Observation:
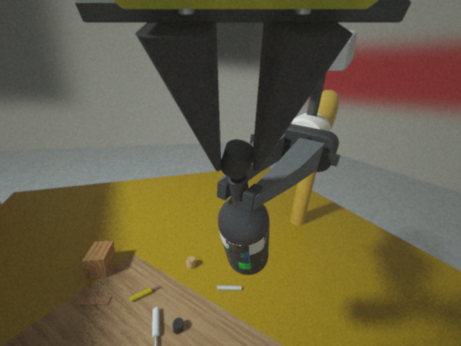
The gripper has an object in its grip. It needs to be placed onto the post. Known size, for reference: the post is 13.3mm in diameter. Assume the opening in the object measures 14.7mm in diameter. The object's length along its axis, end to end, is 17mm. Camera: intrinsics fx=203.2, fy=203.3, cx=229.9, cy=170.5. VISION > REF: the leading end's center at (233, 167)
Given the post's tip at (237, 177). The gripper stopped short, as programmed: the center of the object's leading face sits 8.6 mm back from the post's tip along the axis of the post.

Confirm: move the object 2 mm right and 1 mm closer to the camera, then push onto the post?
Not yet. Swing the object's back end 21 deg left and 7 deg farther from the camera, pivoting on its leading end. Then make that move, and guide it straight on.
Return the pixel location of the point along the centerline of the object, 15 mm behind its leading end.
(240, 151)
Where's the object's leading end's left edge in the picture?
(219, 166)
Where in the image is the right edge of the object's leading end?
(247, 169)
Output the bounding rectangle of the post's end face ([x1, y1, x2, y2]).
[228, 170, 247, 184]
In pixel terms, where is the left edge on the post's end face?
(228, 178)
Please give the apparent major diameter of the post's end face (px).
20 px
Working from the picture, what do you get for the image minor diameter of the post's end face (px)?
14 px
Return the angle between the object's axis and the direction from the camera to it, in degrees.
45 deg
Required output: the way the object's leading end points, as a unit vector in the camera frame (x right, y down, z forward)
[-0.26, 0.64, 0.72]
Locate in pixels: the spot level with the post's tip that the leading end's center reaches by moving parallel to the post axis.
(234, 177)
